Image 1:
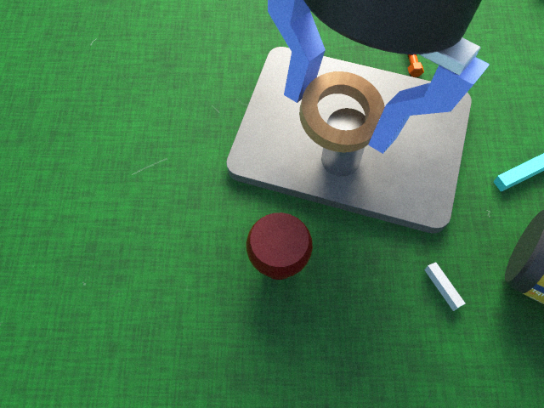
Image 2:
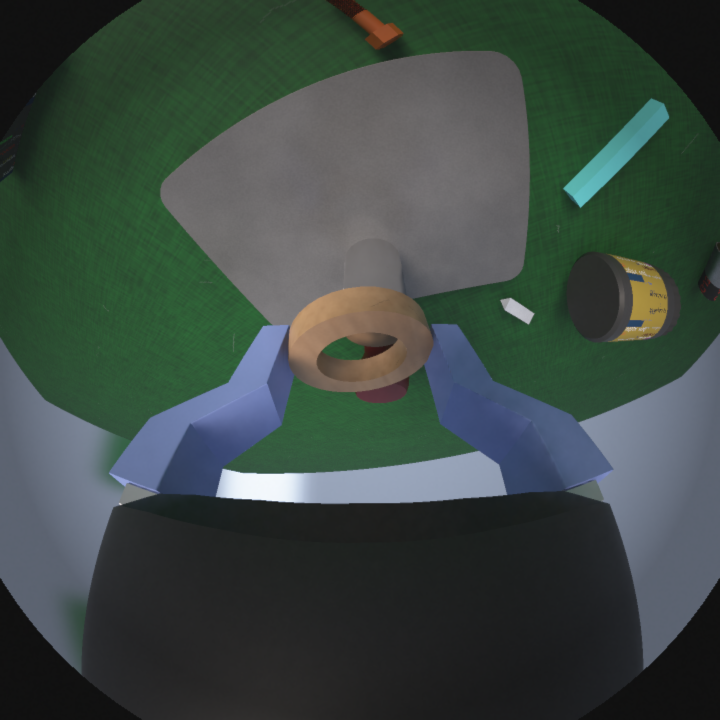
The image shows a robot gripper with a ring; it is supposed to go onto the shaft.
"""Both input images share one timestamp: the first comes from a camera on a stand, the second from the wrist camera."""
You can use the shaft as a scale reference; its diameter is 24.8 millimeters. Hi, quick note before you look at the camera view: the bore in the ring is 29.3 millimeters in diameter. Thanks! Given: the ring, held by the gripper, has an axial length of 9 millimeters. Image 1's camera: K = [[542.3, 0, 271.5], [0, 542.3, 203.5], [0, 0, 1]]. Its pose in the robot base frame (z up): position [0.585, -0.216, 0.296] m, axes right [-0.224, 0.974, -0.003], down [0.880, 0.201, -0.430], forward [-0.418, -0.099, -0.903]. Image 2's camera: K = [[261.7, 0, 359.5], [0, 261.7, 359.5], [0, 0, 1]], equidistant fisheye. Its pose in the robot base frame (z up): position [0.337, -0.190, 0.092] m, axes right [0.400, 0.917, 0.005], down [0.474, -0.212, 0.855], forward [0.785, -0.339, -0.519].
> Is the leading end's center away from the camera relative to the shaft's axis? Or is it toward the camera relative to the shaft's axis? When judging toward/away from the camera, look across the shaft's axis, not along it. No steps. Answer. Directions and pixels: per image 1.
away
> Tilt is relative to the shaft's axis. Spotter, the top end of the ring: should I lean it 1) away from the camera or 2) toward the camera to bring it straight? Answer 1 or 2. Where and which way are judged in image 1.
1
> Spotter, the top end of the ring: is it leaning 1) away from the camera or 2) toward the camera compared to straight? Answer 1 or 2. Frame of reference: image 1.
2
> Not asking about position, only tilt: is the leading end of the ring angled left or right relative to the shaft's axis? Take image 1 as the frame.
left
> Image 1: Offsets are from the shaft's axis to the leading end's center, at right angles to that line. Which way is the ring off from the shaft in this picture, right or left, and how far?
Left, 5.7 mm
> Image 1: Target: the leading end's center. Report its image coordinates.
[340, 115]
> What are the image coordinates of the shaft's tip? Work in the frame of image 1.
[348, 125]
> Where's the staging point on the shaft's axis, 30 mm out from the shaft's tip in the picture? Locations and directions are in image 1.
[355, 93]
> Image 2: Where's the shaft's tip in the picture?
[376, 327]
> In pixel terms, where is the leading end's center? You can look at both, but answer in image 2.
[358, 337]
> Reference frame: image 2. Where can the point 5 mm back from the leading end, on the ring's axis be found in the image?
[360, 349]
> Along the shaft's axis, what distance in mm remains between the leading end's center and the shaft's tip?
4.5 mm
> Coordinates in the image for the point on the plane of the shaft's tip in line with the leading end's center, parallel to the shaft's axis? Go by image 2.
[358, 326]
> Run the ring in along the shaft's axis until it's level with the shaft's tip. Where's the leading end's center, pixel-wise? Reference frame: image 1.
[339, 120]
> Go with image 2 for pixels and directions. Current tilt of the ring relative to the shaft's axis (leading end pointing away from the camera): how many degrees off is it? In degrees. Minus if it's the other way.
0
